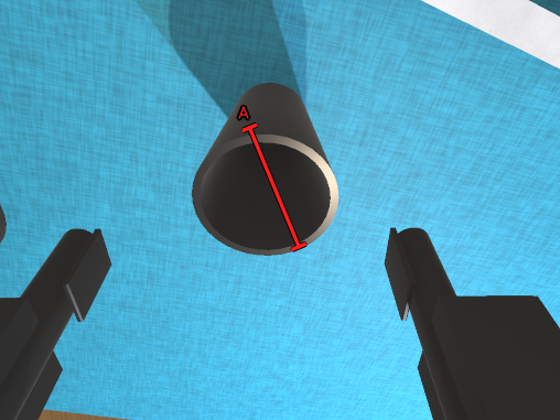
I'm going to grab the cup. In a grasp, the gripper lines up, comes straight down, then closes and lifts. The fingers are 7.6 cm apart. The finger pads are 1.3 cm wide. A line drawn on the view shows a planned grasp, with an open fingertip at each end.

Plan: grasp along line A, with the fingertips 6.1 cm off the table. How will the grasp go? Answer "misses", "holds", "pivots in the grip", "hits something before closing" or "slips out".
hits something before closing
